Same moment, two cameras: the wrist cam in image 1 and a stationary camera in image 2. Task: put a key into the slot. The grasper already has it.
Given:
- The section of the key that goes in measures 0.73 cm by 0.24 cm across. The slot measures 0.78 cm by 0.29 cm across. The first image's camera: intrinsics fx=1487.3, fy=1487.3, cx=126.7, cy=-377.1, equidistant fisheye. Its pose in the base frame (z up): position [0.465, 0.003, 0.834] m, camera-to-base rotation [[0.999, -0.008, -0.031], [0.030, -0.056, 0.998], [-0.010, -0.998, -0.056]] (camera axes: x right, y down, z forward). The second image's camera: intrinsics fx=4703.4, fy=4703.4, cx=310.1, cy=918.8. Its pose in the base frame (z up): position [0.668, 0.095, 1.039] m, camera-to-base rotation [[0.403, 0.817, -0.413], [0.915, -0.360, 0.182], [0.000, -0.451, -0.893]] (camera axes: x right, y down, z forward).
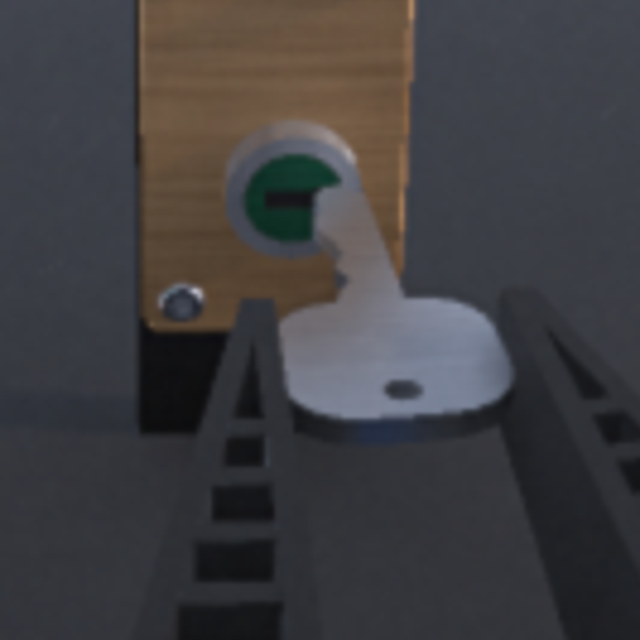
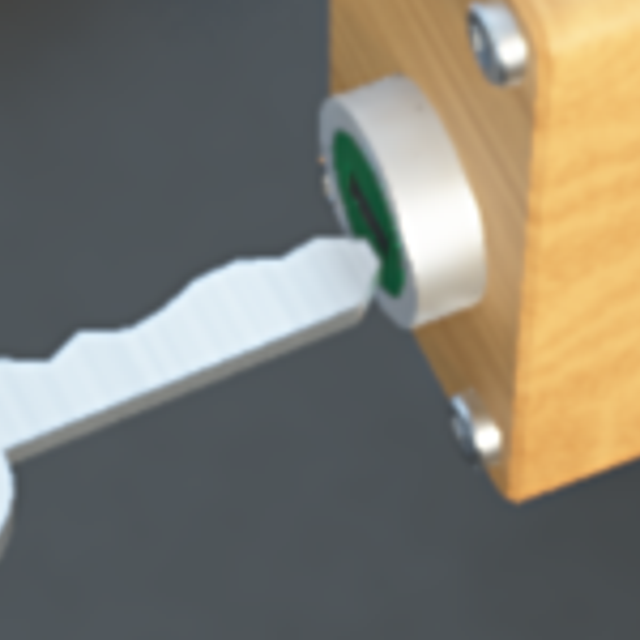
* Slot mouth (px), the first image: (294, 199)
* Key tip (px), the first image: (333, 194)
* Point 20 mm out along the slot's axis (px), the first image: (306, 269)
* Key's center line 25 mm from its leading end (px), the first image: (363, 284)
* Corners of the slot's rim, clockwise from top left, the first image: (264, 189), (324, 188), (323, 207), (263, 209)
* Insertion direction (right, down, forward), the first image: [0.03, -0.06, 1.00]
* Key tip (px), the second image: (372, 261)
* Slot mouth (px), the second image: (368, 213)
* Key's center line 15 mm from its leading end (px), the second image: (189, 335)
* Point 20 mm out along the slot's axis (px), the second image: (122, 303)
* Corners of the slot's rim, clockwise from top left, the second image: (347, 163), (389, 242), (389, 264), (346, 185)
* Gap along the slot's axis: 0.002 m
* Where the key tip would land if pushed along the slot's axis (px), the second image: (395, 253)
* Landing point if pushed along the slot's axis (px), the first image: (332, 188)
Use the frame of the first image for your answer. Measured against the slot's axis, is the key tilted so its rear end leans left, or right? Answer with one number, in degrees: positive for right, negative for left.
2.1
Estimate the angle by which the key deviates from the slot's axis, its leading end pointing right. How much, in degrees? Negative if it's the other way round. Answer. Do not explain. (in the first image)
-2.1
